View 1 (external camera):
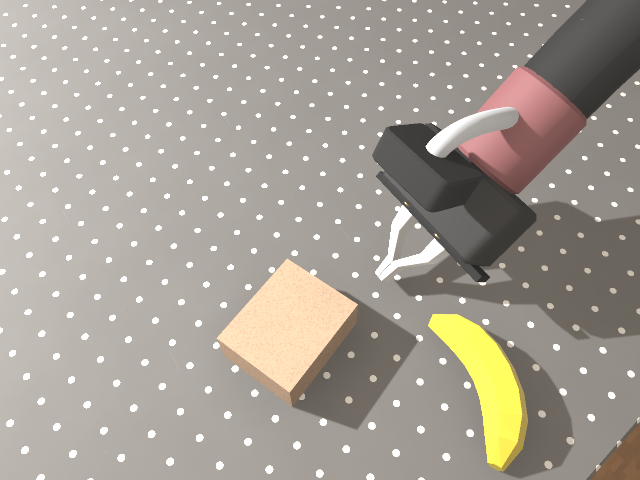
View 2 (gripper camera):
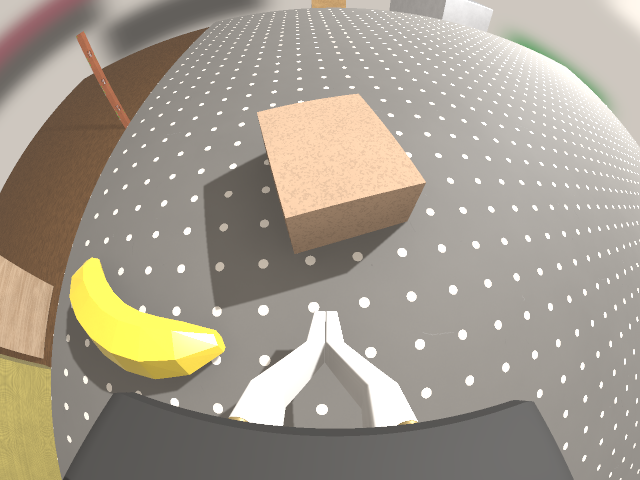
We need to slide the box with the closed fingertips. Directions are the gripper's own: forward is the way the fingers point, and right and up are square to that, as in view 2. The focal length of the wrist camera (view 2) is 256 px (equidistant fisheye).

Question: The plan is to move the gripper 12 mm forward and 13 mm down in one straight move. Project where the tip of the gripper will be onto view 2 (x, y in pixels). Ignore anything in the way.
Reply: (325, 328)

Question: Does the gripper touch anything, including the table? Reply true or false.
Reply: true

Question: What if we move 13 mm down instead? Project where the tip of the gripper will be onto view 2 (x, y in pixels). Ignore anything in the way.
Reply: (324, 343)

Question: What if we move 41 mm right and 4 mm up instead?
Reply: (423, 313)

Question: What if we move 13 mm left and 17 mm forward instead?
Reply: (297, 299)
